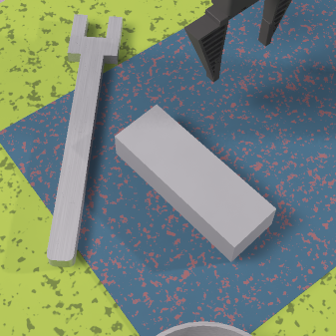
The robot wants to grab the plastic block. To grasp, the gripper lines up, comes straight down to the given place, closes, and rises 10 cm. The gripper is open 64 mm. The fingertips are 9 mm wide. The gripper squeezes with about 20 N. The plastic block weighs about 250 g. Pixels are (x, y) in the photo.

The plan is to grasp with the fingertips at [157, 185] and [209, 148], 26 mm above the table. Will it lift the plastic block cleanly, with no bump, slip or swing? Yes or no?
Yes
